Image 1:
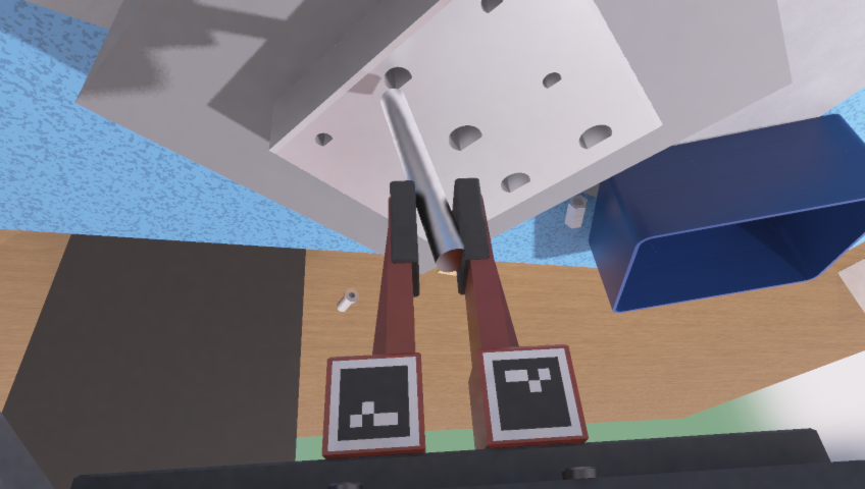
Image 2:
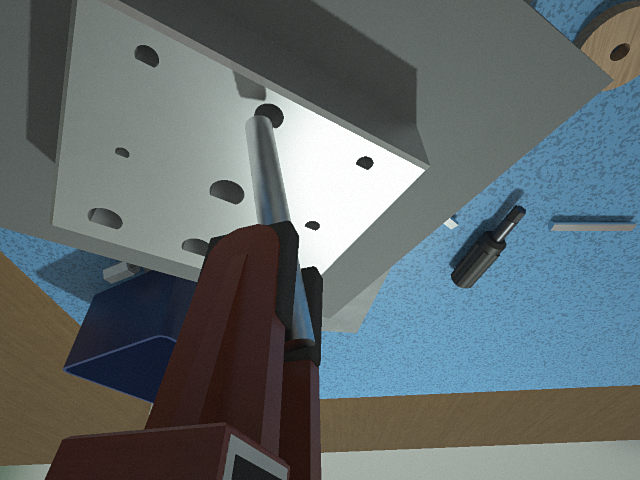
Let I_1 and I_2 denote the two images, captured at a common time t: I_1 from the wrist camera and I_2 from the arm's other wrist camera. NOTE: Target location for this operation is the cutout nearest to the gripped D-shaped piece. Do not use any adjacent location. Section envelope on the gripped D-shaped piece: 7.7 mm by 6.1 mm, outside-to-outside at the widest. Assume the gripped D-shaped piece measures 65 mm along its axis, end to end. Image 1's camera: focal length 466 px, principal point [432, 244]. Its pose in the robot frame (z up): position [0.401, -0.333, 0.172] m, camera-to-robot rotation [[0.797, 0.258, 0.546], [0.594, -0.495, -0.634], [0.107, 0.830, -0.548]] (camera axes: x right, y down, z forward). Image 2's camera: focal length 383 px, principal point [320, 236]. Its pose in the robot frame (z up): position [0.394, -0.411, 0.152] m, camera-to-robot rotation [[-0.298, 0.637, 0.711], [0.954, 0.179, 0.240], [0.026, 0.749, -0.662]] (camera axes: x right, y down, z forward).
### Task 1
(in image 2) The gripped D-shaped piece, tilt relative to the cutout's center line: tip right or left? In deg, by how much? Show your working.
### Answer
Tip at [258, 126]
50 mm back along its center line: [283, 278]
If it were straight, that would be at [238, 269]
The difference has a component of 47.0 px right
At about 4.98 px/mm, that's 47.0 / 4.98 = 9.4 mm
Its rear end leans asin(9.4 / 50) = 11° that way, so its tip points left
Answer: Left, 11 degrees

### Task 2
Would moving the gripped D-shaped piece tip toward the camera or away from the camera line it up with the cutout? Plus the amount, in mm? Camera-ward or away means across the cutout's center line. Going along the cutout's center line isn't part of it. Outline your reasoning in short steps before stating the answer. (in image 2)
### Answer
Image 2: tip at [258, 126], cutout at [269, 116]
Image 1: tip at [393, 100], cutout at [398, 79]
Let g be the gap along the axis, d the offset away from image 2's camera, and s the offset to the right in image 2
s ≈ -2.6 mm
In image 2 it looks 3.1 mm out along the axis: 0.53 g + 0.85 d + 0.02 s = 3.1
In image 1 it looks -2.1 mm across the axis (right is positive): 0.83 d + 0.55 s = -2.1
Solving: g = 7.2 mm, d = -0.8 mm
Answer: Away, 0.8 mm

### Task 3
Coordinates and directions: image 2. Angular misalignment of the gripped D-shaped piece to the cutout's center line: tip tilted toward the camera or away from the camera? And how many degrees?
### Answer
Toward, 3 degrees

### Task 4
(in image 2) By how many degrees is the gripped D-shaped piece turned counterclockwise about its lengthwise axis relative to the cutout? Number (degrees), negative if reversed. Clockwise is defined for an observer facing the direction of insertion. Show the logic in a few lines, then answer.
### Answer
Across its tip, its midline runs from [245, 127] to [272, 125]
Matched to the cutout, that would run from [246, 122] to [271, 131]
So it's rolled about 28° counterclockwise
Answer: 28
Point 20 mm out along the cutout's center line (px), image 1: [402, 123]
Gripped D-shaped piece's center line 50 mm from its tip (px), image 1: [435, 213]
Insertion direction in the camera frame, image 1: [-0.11, -0.83, 0.55]
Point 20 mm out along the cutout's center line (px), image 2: [264, 158]
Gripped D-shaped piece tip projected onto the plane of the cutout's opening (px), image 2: [260, 112]
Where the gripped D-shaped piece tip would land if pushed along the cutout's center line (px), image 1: [391, 84]
